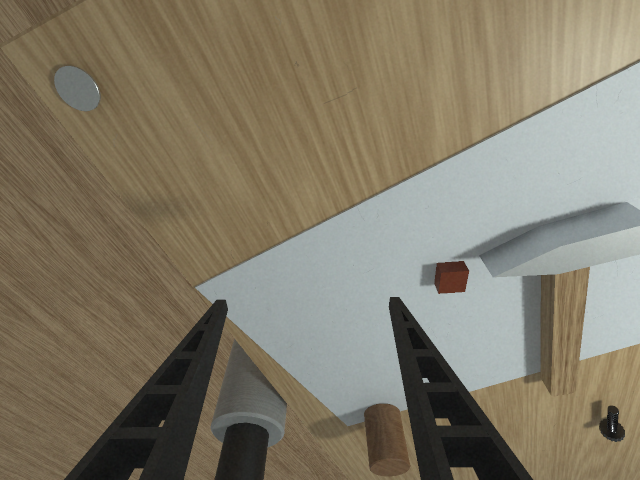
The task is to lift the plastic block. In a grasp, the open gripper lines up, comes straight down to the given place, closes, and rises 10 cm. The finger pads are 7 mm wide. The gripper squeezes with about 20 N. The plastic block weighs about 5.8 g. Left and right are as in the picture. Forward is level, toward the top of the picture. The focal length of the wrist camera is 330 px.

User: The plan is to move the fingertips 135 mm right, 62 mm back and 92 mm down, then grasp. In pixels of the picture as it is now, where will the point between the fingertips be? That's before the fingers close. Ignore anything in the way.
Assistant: [478, 275]

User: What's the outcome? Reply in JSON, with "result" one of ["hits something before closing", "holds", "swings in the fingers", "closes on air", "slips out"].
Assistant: {"result": "holds"}
